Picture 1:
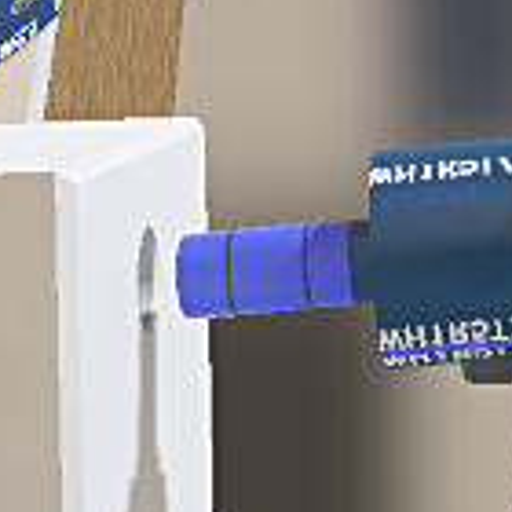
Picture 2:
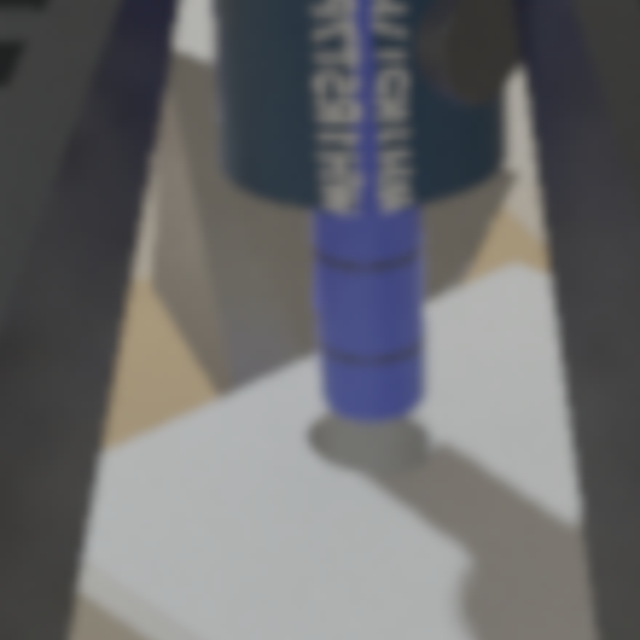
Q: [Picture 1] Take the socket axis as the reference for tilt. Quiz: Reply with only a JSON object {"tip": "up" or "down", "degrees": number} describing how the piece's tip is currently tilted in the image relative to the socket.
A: {"tip": "down", "degrees": 3}
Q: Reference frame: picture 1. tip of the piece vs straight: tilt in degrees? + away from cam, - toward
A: +2°
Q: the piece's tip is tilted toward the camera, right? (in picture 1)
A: no
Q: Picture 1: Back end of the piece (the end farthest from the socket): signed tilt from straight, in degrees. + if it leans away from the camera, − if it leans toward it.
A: -2°
